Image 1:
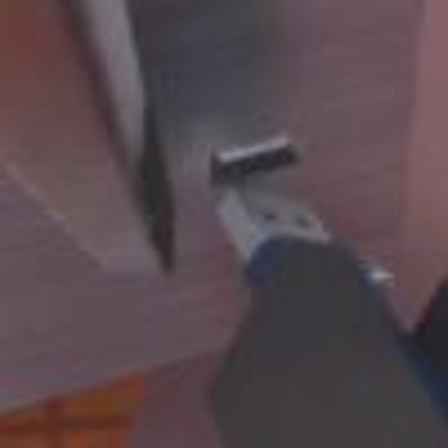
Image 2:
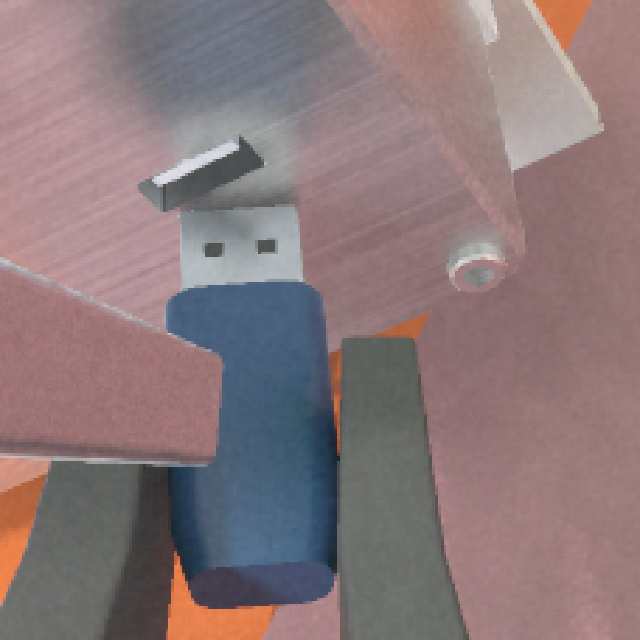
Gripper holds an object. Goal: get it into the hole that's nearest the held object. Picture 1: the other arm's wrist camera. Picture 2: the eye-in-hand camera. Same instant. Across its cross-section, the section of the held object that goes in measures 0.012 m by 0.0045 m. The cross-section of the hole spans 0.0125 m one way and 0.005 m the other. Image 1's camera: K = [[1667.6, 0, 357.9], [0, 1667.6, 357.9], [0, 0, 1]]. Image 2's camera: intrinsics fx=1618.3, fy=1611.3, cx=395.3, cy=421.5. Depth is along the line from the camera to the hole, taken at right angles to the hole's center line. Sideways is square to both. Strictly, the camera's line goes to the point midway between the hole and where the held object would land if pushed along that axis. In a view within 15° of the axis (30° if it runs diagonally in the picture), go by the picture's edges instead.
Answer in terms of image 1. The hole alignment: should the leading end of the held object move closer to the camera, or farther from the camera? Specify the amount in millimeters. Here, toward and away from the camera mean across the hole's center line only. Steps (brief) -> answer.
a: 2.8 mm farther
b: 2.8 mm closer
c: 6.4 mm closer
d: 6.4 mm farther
Image 1: tip at [260, 205], hole at [256, 158]
Image 2: tip at [239, 222], hole at [200, 174]
Let g be the gap along the axis, d the offset away from image 1's camera, and s the offset to the right in image 1
s ≈ -2.7 mm
In image 1 it looks 5.3 mm out along the axis: 0.7 g + 0.71 d + 0.01 s = 5.3
In image 2 it looks 3.8 mm across the axis (right is positive): 0.83 d + 0.55 s = 3.8
Solving: g = 1.2 mm, d = 6.4 mm
Answer: c
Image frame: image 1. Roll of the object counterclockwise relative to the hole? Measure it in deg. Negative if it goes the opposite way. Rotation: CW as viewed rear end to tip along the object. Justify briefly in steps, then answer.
Across its tip, its midline runs from [253, 219] to [269, 191]
Matched to the hole, that would run from [260, 218] to [261, 192]
So it's rolled about 29° clockwise
Answer: -29
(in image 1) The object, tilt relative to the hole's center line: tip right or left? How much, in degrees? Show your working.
Tip at [260, 205]
10 mm back along its center line: [291, 255]
If it were straight, that would be at [291, 255]
The difference has a component of 0.0 px right
At about 8.03 px/mm, that's 0.0 / 8.03 = 0.0 mm
Its rear end leans asin(0.0 / 10) = 0° that way
Answer: 0 degrees
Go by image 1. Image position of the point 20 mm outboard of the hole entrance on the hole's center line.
[321, 260]
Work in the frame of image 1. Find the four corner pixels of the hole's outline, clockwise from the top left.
[209, 154], [303, 131], [302, 162], [210, 186]
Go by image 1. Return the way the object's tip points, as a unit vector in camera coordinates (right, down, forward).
[-0.42, -0.67, 0.61]
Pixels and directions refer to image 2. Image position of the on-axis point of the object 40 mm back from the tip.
[260, 553]
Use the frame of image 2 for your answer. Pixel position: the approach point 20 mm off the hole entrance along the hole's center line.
[207, 328]
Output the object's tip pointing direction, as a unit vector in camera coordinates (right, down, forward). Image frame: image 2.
[-0.10, -0.80, 0.59]
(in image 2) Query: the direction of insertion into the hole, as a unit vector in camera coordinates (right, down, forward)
[-0.10, -0.80, 0.59]
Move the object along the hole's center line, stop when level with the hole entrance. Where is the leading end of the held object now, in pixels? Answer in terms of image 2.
[238, 213]
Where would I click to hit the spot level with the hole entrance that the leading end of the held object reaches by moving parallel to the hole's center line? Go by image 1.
[257, 200]
